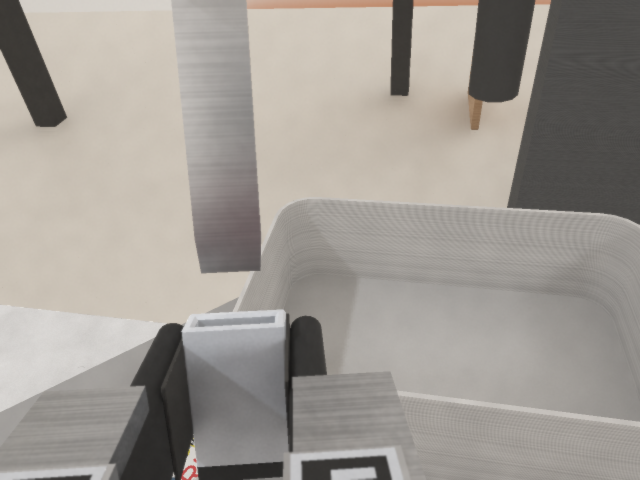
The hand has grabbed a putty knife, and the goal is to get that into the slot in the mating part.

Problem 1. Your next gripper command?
It's lined up and straight, so slide it straight in.

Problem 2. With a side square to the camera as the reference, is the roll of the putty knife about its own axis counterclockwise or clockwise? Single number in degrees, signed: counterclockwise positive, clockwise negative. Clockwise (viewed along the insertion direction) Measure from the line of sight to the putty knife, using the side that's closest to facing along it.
-8

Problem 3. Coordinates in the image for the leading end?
(231, 271)

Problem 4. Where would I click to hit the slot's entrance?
(235, 319)

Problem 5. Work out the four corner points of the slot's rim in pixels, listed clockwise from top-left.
(197, 317), (275, 312), (274, 321), (193, 325)

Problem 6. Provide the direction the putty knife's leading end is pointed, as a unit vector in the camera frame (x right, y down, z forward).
[0.03, 0.97, 0.25]

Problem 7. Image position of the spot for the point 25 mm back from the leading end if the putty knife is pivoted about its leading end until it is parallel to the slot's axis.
(221, 158)

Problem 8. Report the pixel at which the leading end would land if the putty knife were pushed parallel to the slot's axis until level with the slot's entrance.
(235, 320)

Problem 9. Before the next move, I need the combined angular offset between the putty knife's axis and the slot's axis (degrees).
0
